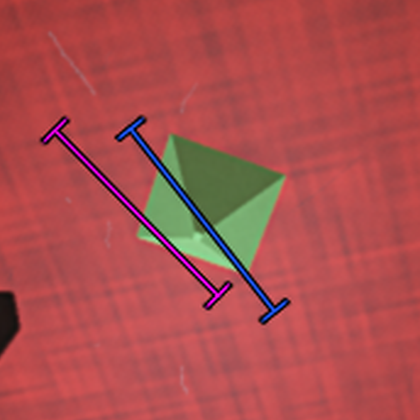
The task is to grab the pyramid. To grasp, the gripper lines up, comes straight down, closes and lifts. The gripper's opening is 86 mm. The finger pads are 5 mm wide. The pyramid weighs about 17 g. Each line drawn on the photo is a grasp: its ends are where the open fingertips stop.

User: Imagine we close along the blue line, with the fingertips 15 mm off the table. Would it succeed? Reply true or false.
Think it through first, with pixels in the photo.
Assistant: Open fingertips: (130, 128) and (274, 311)
Way in: clear.
The fingers overlap it by 11 mm from their tips.
They meet a corner or a slope.
That's too steep for friction to hold.
Answer: false
